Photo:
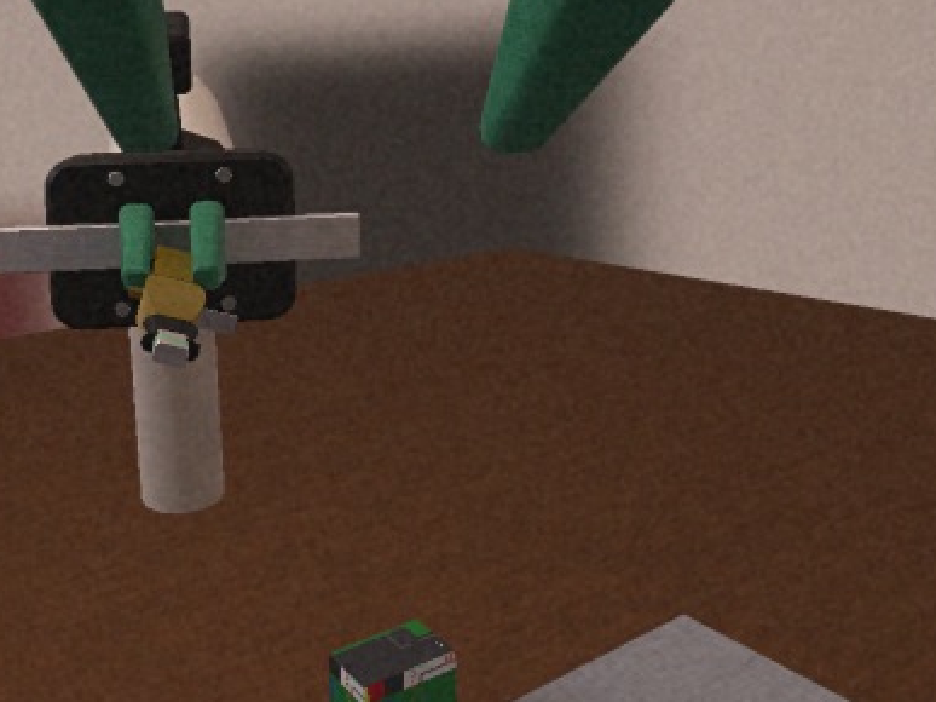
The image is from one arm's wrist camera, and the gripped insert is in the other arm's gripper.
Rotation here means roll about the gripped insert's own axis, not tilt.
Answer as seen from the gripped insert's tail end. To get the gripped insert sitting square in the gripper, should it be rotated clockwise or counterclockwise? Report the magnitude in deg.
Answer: 17 deg clockwise
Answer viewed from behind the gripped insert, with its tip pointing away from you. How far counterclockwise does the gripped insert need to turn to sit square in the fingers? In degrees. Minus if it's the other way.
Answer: -17
